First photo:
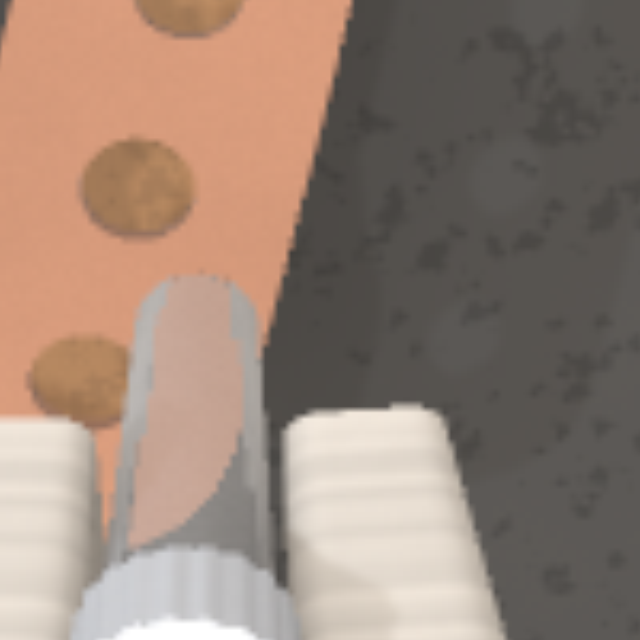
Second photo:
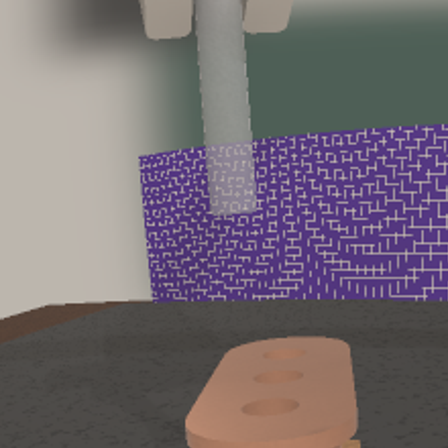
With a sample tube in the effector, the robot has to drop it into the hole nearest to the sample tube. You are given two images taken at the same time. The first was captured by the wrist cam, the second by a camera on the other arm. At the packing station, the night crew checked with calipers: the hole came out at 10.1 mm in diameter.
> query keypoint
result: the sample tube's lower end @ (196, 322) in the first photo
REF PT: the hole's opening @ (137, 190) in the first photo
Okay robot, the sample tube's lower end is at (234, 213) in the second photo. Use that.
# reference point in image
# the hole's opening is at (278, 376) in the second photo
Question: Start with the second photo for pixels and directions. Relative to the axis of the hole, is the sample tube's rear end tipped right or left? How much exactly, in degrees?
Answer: 1 deg left
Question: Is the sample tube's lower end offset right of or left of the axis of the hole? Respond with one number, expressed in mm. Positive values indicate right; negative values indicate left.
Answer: -6.0
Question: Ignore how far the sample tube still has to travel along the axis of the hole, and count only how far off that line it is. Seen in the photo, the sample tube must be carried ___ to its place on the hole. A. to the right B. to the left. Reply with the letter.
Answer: A
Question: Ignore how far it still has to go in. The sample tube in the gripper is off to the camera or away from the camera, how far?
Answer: Away from the camera, 2.0 mm.
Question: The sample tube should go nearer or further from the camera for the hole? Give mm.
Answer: Nearer, 2.0 mm.
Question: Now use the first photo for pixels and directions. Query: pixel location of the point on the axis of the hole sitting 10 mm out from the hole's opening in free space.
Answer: (132, 217)
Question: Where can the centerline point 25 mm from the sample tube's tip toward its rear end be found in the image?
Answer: (193, 434)
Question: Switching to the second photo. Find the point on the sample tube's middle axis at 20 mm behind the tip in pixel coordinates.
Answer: (226, 112)
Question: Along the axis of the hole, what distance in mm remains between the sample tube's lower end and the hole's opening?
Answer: 32.8 mm
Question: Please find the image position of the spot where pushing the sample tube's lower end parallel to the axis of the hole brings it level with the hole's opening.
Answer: (248, 376)
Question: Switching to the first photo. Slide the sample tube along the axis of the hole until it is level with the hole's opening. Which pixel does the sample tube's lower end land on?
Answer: (203, 216)
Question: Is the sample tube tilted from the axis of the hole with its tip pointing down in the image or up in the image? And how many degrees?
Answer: 0 deg
